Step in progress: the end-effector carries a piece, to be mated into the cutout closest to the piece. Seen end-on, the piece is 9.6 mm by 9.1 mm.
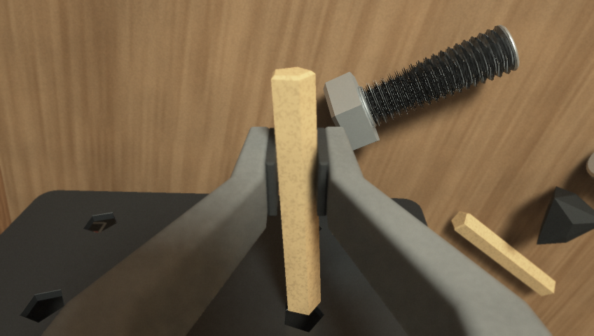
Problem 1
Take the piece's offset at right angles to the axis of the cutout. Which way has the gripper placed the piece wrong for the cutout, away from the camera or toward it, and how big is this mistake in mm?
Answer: Away from the camera, 2 mm.
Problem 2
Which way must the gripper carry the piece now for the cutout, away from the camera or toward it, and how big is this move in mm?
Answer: Toward the camera, 2 mm.
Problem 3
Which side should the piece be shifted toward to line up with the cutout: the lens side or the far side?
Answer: the lens side
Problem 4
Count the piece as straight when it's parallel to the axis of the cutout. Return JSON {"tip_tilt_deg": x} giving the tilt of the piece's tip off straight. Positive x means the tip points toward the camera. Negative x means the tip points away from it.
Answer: {"tip_tilt_deg": 6}
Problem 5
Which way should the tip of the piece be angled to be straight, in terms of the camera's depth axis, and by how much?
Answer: Away from the camera, 6°
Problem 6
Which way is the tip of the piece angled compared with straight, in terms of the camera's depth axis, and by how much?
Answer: Toward the camera, 6°
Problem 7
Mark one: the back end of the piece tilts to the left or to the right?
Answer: left
